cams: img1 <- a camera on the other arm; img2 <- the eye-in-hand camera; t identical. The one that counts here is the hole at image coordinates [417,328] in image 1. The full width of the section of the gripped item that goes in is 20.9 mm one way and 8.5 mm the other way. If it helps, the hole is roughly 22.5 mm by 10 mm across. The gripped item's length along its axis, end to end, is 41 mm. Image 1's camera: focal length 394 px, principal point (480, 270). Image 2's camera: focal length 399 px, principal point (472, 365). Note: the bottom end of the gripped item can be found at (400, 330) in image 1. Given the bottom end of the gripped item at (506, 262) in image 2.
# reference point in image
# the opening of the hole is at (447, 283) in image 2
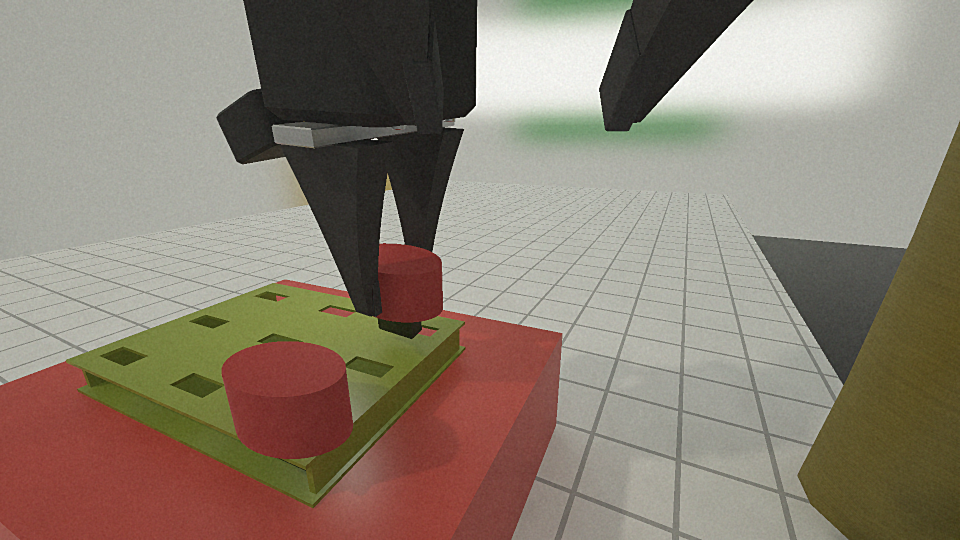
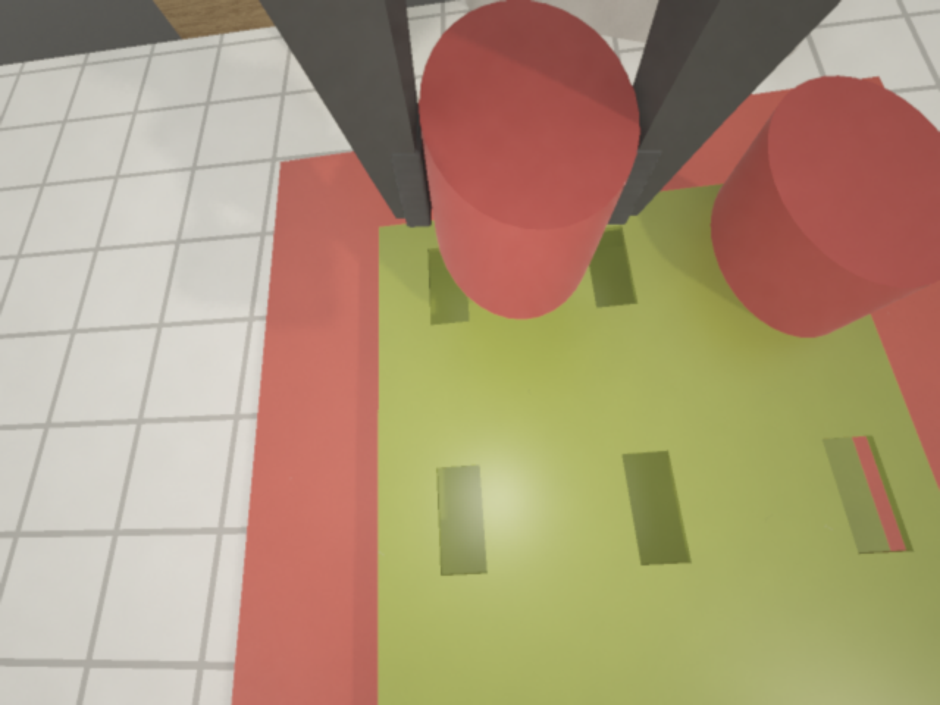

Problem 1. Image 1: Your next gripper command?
Tilt the gripped item's tail end 7° away from the camera, pivoting on its tip. Shift the gripped item 9 mm right and 13 mm away from the camera. Then push it straight in.
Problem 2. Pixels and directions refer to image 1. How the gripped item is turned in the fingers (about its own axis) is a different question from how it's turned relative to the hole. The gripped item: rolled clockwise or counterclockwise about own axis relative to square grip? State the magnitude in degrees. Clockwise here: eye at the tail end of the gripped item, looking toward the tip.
counterclockwise, 2°
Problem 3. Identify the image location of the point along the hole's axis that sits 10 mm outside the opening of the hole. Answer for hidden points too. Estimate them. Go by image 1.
(416, 312)
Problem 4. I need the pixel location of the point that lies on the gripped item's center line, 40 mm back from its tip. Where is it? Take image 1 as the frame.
(394, 259)
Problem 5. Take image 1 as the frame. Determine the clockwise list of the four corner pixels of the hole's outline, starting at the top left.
(395, 328), (405, 321), (439, 328), (430, 336)
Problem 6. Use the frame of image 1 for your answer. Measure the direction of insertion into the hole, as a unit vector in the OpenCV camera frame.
[0.00, 0.95, 0.32]
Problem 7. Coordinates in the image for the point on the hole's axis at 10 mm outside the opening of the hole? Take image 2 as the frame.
(441, 263)
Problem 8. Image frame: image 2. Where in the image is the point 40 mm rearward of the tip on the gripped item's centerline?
(526, 103)
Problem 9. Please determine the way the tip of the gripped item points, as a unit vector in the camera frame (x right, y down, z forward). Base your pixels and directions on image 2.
[0.01, 0.36, 0.93]
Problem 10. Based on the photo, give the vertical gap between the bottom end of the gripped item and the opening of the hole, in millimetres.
7 mm
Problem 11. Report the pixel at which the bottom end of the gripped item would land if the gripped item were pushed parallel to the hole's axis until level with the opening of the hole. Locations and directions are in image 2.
(507, 276)
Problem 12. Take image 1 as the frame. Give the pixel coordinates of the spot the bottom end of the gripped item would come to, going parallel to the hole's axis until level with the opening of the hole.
(401, 341)
